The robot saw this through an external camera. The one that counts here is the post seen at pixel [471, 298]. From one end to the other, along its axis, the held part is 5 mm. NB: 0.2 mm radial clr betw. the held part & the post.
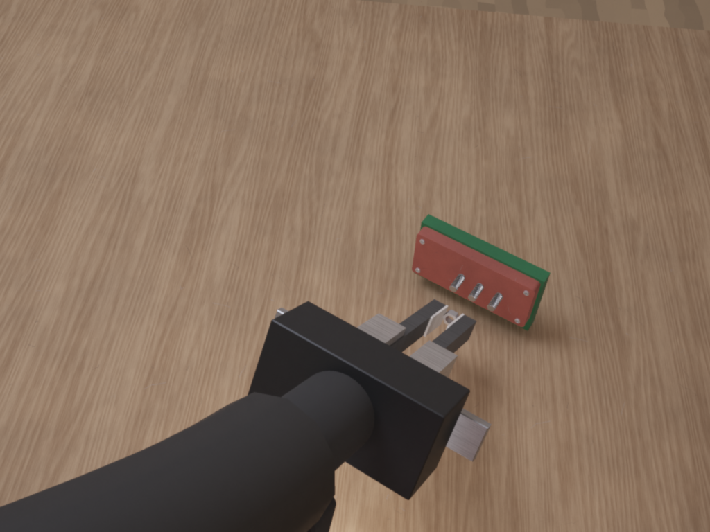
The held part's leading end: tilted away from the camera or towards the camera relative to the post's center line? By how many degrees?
away, 14°
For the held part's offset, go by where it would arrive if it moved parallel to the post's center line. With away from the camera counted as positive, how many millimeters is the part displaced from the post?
-13.3 mm
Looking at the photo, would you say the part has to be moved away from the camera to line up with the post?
Yes
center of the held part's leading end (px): (453, 316)
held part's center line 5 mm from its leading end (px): (449, 319)
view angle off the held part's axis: 41°
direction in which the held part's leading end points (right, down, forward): [0.51, -0.46, 0.73]
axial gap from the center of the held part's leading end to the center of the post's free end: 31.0 mm
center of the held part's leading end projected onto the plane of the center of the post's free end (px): (474, 286)
